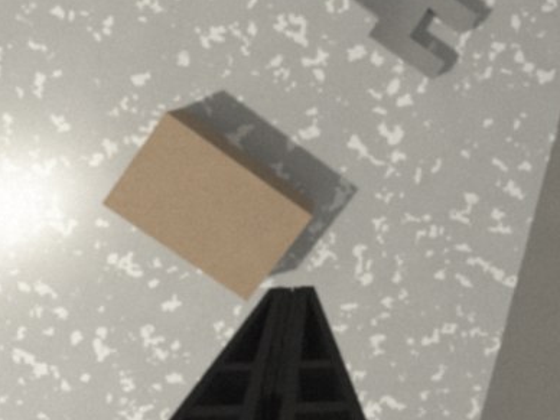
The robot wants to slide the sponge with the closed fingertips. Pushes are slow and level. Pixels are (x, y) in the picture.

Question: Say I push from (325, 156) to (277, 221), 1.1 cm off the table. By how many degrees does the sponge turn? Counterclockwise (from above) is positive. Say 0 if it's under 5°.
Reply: -23

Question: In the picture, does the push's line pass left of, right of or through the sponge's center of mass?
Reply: Right of it

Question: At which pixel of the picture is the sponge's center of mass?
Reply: (214, 203)

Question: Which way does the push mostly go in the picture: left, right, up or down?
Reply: down
